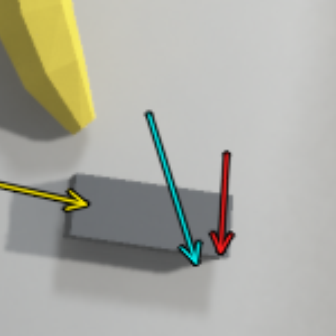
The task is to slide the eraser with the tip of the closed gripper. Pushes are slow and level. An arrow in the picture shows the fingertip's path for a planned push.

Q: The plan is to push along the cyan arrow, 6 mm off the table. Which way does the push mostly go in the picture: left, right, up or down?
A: down

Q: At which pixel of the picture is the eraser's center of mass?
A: (146, 216)

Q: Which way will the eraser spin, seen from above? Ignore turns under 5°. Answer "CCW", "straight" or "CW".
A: CW
